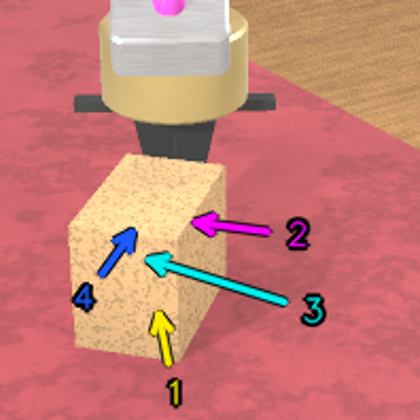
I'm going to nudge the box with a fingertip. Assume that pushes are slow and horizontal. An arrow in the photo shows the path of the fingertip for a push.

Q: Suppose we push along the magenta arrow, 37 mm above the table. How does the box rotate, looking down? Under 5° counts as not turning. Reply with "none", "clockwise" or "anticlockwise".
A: anticlockwise
